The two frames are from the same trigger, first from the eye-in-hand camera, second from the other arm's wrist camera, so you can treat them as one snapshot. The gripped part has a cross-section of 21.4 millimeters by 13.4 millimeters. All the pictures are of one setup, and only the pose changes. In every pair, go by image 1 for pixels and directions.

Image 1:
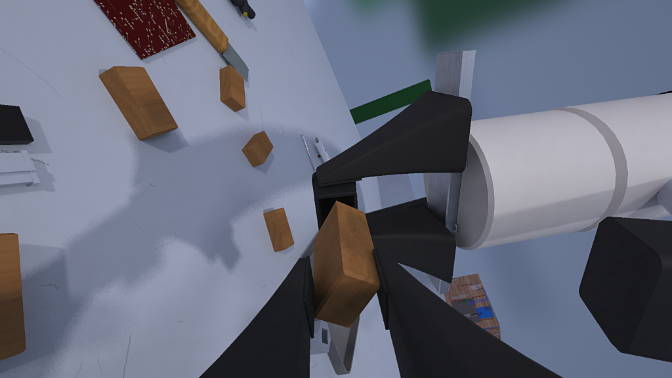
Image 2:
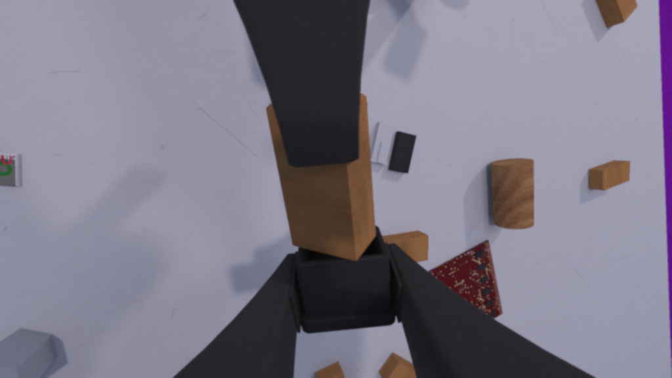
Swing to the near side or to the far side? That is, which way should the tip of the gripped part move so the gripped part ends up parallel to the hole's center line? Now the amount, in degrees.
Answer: far side, 1°
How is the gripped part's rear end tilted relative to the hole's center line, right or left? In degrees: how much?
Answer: 0°
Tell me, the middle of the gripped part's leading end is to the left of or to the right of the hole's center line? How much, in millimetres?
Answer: right, 0.1 mm
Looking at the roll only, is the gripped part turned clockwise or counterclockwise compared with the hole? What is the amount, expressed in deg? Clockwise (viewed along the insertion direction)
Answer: clockwise, 32°
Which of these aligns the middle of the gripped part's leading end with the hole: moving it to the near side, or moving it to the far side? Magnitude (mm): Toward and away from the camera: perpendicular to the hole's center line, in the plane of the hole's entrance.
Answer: near side, 1.9 mm
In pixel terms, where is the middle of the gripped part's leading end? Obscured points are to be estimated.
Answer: (338, 224)
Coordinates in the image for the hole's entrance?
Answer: (338, 220)
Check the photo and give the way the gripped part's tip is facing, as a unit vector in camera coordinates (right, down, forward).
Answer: [-0.05, -0.45, 0.89]

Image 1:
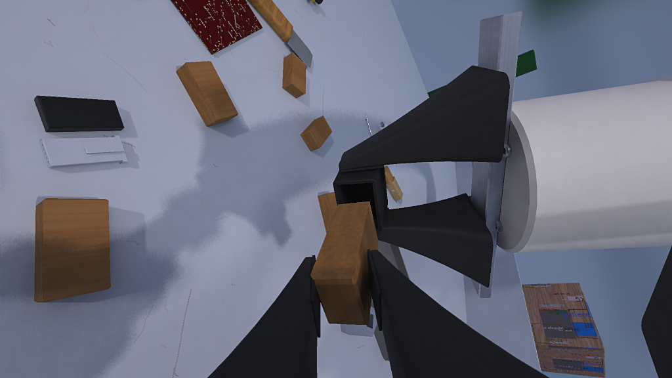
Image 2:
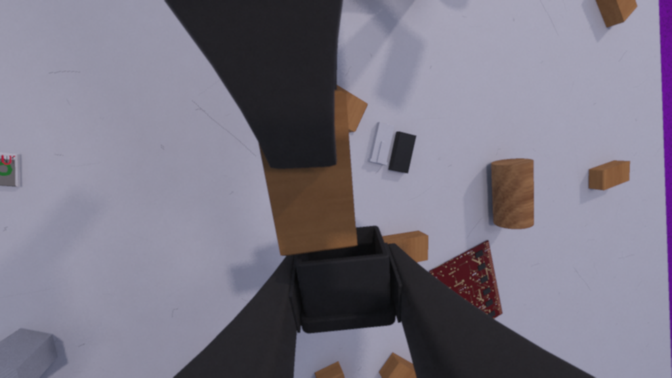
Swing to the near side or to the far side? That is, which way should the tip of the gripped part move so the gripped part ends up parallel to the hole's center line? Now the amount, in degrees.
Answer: 0°
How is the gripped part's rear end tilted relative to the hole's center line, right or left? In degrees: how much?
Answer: 0°
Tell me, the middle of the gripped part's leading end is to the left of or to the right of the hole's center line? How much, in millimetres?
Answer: right, 2.2 mm
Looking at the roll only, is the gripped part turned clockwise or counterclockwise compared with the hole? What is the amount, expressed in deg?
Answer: counterclockwise, 4°
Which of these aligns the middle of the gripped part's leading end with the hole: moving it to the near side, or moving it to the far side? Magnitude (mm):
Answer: near side, 6.3 mm
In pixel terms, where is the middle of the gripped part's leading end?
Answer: (359, 222)
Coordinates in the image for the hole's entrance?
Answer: (357, 207)
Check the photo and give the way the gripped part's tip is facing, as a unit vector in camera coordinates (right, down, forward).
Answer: [0.21, -0.47, 0.85]

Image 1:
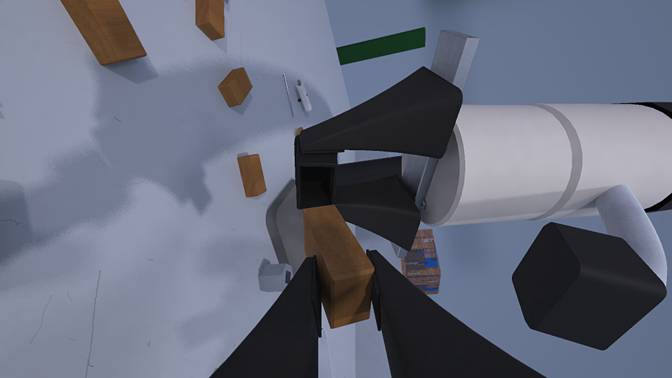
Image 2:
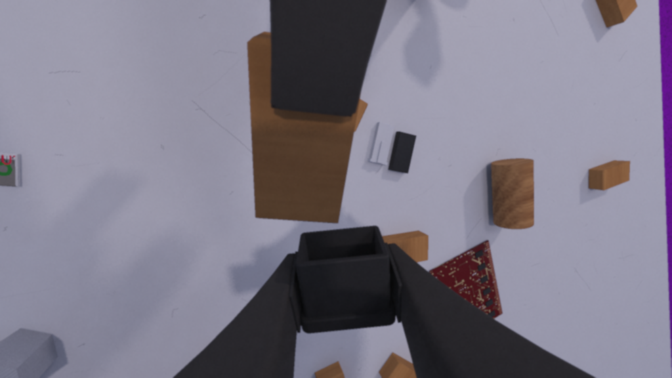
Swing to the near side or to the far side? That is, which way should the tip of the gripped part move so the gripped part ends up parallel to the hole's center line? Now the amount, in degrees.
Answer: near side, 12°
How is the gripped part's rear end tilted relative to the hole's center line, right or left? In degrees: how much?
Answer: right, 13°
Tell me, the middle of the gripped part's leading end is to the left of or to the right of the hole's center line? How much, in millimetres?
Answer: right, 0.5 mm
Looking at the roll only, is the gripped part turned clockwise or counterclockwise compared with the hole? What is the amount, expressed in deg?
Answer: counterclockwise, 1°
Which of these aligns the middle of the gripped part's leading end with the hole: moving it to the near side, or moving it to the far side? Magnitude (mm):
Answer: near side, 10.8 mm
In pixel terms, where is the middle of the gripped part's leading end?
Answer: (318, 227)
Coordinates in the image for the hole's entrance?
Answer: (316, 188)
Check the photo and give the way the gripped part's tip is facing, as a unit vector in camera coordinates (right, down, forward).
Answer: [-0.30, -0.42, 0.86]

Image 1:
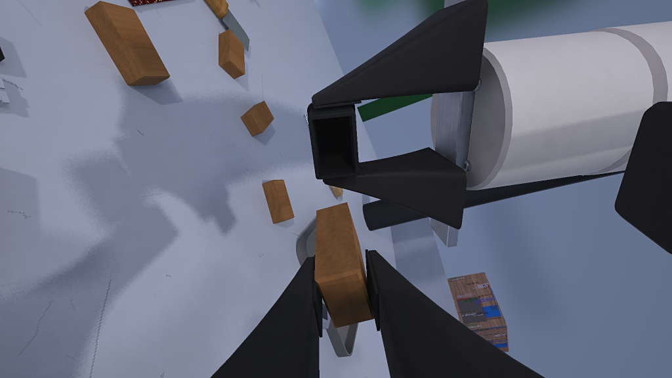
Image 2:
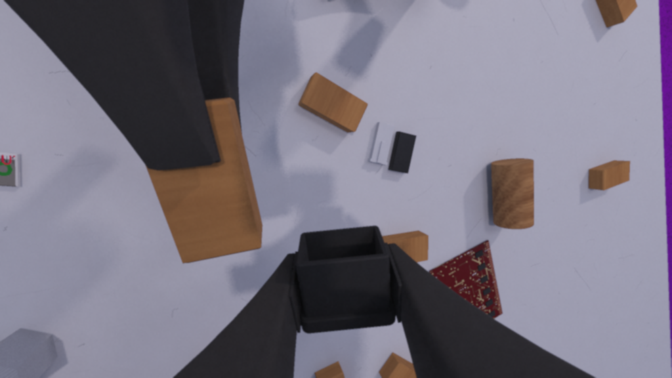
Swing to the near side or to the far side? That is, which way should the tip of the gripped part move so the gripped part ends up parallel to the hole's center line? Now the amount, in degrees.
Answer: 0°
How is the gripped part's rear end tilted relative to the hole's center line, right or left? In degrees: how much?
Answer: right, 1°
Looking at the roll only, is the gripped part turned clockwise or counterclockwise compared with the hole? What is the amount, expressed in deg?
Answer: counterclockwise, 10°
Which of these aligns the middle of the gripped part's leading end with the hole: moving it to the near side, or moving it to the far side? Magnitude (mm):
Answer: near side, 34.7 mm
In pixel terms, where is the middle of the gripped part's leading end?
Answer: (338, 225)
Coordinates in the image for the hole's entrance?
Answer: (334, 147)
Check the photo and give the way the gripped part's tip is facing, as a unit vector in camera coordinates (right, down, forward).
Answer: [-0.05, -0.43, 0.90]

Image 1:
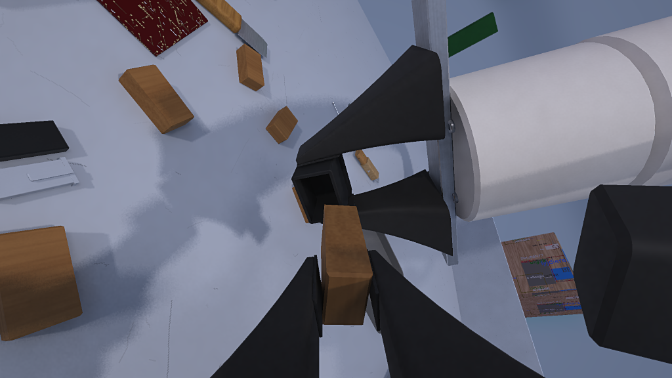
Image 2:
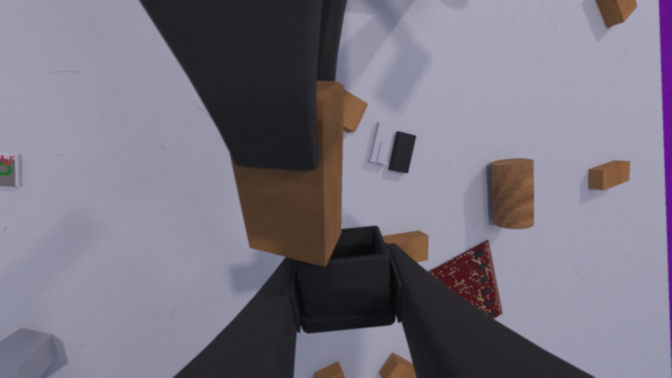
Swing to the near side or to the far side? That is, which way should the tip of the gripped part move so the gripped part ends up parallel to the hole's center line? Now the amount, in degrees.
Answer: near side, 9°
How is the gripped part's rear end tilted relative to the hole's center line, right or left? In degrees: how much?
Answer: right, 7°
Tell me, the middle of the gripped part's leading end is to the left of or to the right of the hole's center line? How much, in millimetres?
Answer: right, 10.0 mm
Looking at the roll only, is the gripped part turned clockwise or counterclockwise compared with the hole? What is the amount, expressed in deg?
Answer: clockwise, 20°
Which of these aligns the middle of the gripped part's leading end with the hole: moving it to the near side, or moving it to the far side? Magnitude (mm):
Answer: near side, 8.7 mm
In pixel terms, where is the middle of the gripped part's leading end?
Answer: (337, 225)
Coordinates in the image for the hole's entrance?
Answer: (319, 199)
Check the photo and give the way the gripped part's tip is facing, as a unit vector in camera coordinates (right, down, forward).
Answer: [-0.05, -0.43, 0.90]

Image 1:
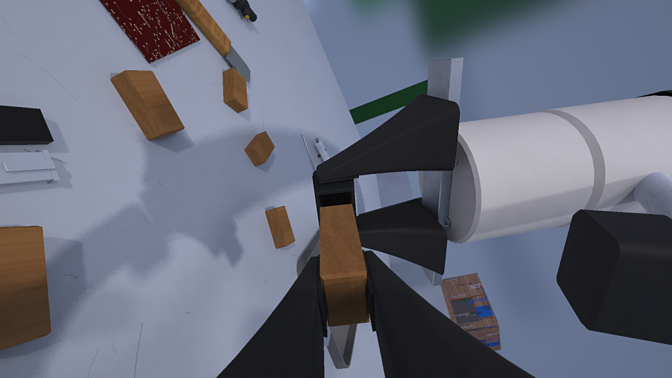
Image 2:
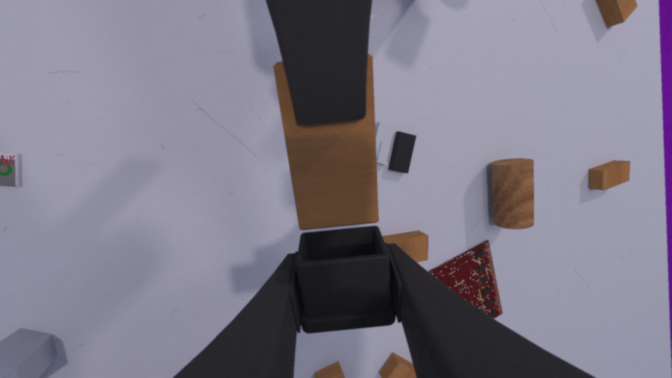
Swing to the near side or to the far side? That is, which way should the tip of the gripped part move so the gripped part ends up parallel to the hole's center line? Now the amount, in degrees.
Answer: 0°
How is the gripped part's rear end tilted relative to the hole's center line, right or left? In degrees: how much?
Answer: 0°
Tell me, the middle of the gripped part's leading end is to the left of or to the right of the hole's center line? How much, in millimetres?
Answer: 0.0 mm
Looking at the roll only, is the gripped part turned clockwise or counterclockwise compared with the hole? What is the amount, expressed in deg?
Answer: 0°
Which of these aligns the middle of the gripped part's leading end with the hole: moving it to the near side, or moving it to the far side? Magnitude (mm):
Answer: 0.0 mm
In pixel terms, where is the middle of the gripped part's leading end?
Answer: (338, 225)
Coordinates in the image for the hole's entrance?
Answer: (337, 215)
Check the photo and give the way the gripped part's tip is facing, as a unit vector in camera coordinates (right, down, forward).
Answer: [-0.05, -0.43, 0.90]
